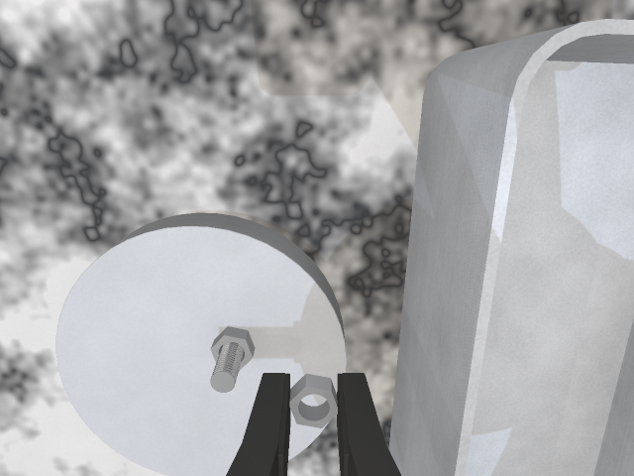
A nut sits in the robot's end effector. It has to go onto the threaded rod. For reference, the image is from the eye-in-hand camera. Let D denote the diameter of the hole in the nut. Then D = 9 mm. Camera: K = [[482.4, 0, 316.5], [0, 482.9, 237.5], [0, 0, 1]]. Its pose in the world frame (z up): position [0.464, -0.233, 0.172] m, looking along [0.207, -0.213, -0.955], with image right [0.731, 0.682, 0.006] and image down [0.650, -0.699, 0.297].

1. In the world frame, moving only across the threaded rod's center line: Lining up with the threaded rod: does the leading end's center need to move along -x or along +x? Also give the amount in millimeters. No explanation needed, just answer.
-x, 20 mm
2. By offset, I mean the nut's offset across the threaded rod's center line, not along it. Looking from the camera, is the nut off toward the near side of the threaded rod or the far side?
Near side
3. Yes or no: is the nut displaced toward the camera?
Yes
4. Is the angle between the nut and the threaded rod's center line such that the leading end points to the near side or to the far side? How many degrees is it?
0 deg
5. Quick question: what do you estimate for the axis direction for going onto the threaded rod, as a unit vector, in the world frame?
[0.00, 0.00, -1.00]
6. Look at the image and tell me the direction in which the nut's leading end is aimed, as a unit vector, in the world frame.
[0.00, 0.00, -1.00]
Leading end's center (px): (313, 393)
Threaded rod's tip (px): (222, 382)
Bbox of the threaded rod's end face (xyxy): [210, 371, 235, 393]
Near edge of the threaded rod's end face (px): (224, 371)
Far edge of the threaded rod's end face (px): (221, 392)
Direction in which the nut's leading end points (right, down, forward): [-0.01, -0.30, 0.95]
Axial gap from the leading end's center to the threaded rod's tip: 6 mm
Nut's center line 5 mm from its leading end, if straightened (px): (313, 403)
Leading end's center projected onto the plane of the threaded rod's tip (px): (313, 381)
